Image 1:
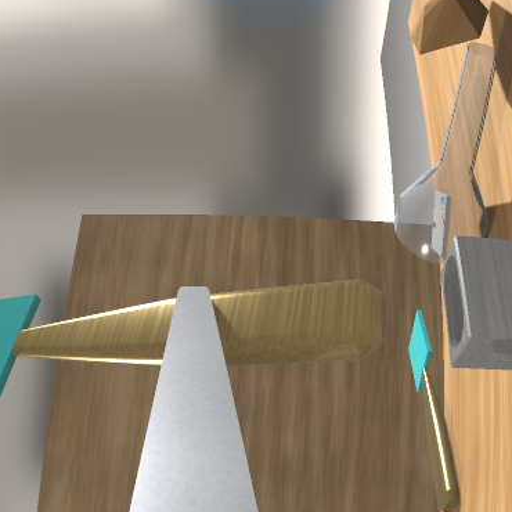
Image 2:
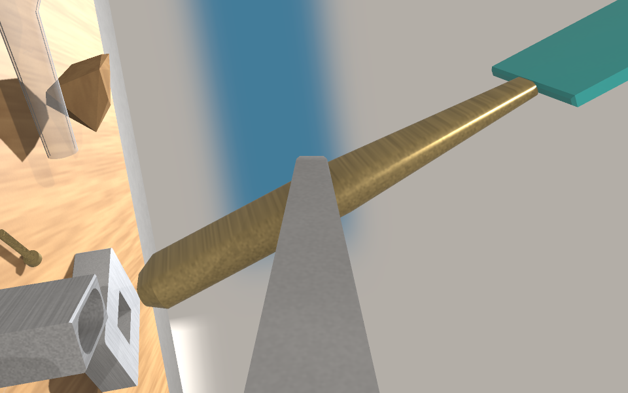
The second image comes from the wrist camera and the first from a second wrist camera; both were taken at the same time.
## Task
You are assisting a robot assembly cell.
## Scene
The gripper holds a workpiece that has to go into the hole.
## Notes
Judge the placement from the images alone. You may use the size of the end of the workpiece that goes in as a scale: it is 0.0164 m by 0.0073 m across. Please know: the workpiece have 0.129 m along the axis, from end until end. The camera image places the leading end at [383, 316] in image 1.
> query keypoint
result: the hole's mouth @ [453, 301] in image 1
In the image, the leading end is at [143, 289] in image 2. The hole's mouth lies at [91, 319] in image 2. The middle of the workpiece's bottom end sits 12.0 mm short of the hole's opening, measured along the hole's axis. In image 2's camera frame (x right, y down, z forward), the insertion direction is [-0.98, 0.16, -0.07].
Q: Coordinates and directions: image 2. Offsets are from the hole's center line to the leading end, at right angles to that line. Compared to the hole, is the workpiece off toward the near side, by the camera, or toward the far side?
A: Toward the near side, 3.2 mm.

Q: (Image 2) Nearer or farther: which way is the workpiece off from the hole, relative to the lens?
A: Nearer

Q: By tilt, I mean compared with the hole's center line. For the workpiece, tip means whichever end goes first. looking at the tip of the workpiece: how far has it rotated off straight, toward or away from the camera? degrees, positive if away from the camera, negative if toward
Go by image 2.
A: +6°

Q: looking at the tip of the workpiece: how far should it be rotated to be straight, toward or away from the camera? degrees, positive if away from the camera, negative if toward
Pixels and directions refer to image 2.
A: -6°

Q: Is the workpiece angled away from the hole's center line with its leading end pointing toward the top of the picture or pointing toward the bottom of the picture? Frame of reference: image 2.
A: down

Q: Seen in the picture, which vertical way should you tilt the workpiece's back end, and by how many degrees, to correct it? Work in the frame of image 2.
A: Down, 18°

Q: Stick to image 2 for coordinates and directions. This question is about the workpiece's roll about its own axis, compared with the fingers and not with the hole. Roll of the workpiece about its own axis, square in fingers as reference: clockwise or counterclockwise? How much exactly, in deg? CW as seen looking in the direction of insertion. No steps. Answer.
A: 18 degrees clockwise

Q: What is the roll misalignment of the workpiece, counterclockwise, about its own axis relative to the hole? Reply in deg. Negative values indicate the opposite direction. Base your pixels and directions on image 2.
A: +6

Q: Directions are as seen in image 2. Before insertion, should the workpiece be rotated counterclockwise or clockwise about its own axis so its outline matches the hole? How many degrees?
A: 6 degrees clockwise
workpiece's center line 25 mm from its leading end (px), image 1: [256, 326]
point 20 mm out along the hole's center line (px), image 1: [343, 294]
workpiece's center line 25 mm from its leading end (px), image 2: [251, 232]
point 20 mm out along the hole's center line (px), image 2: [188, 303]
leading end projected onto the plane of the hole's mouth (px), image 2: [84, 299]
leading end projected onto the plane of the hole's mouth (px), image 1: [446, 320]

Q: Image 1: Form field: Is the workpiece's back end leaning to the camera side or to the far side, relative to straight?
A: The back end leans 18° to the far side.

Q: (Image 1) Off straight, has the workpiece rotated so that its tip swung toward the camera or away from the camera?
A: Toward the camera
